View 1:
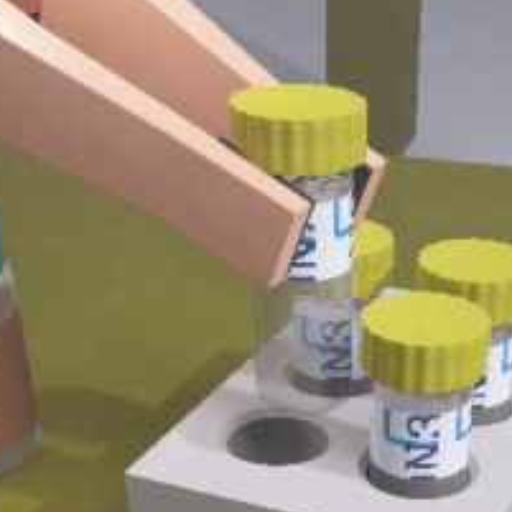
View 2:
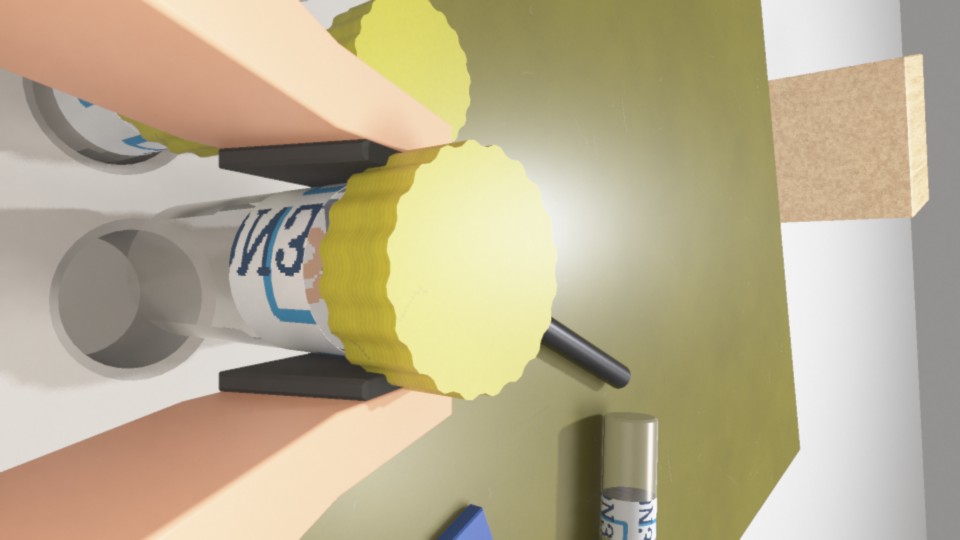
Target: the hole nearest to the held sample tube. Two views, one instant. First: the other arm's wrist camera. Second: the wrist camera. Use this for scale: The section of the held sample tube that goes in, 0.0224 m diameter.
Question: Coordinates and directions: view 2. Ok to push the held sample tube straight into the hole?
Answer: Not yet. Move the held sample tube 5.3 mm down in the image and 4.2 mm toward the camera. Then push it straight in.

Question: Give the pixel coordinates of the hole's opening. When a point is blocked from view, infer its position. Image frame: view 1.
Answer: (278, 435)

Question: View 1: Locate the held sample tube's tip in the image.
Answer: (304, 393)

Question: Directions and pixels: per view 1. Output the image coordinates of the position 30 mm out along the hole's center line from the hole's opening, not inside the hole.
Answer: (273, 318)

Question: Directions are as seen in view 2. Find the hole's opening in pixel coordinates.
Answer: (140, 299)

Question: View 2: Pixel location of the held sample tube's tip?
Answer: (191, 270)

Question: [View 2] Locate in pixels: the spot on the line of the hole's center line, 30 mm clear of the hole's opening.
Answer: (227, 304)

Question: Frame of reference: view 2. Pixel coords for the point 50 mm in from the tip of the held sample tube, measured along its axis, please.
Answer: (385, 270)

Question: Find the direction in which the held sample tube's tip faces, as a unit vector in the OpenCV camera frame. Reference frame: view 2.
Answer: [-0.75, 0.00, 0.66]

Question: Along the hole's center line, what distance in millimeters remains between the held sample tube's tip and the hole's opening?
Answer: 9.9 mm

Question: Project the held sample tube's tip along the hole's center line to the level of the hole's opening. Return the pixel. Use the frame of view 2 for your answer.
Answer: (165, 270)

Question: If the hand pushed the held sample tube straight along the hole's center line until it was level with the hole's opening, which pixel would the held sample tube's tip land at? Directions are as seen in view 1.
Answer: (305, 430)
